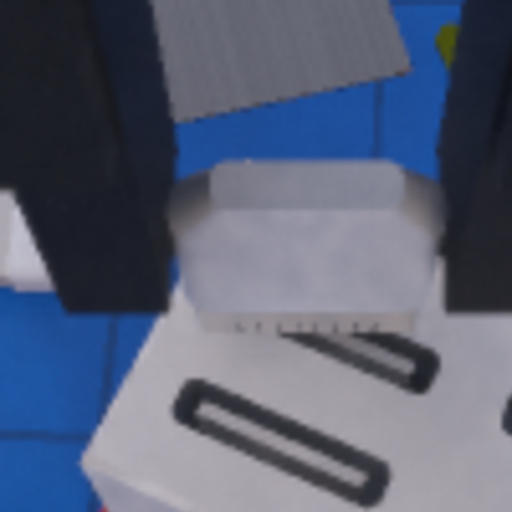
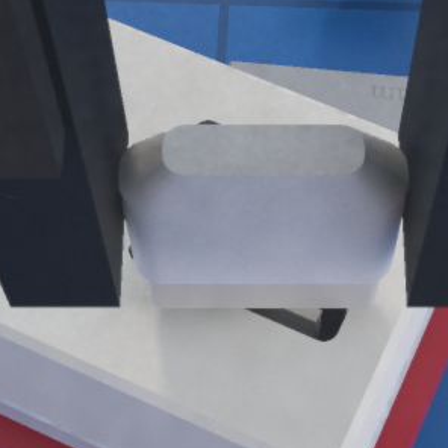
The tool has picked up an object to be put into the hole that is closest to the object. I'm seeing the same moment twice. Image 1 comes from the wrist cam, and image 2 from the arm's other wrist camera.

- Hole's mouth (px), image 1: (332, 332)
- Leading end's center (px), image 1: (307, 312)
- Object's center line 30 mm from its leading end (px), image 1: (307, 221)
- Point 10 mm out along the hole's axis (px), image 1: (334, 306)
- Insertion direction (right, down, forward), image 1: [0.00, 0.45, 0.89]
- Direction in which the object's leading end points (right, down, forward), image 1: [0.00, 0.45, 0.89]
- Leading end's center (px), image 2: (263, 286)
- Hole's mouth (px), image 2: (237, 278)
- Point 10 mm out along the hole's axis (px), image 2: (235, 249)
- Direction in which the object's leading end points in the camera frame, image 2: [0.00, 0.45, 0.89]
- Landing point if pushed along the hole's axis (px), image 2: (263, 293)
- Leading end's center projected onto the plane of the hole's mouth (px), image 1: (307, 318)
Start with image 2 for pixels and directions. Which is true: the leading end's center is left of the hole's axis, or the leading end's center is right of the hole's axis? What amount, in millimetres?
Right, 3.7 mm
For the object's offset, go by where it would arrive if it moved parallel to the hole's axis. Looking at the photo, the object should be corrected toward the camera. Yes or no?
No
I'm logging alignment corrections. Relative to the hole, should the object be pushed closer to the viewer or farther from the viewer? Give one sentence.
It should be pushed farther from the viewer.
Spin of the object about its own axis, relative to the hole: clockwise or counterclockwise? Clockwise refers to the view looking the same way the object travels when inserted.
Counterclockwise
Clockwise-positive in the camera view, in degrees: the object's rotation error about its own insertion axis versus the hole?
-25°
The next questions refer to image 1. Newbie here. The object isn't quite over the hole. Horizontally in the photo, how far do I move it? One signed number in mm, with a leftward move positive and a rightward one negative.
-3.8 mm
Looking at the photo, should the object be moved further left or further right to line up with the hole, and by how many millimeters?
Further right, 3.8 mm
